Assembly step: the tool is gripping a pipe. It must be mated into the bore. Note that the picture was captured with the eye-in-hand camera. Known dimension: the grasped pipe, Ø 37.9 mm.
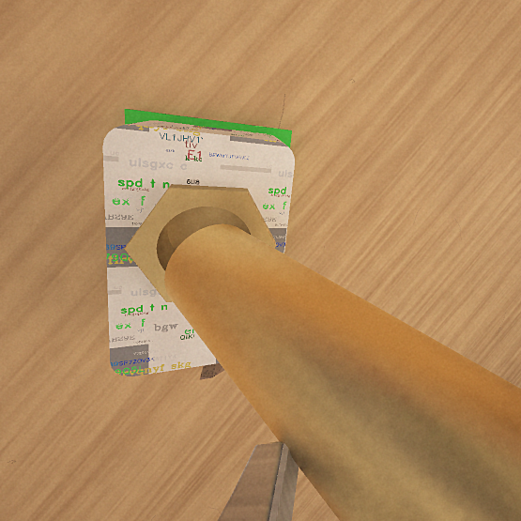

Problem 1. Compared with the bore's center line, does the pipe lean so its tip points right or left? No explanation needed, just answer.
Left
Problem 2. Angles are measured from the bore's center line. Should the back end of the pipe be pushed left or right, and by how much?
Left, 27°
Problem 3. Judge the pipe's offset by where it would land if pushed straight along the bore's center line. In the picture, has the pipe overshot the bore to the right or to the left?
It has overshot to the right.
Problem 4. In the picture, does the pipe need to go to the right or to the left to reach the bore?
It needs to go to the left.
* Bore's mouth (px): (206, 247)
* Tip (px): (213, 266)
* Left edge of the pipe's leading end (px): (165, 273)
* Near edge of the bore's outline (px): (213, 206)
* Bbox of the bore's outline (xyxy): [156, 206, 251, 285]
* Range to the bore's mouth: 15.5 cm
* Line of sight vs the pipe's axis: 35°
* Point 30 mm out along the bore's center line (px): (199, 282)
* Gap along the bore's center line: 0.0201 m
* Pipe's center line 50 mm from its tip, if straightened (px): (200, 363)
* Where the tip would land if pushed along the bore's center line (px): (216, 245)
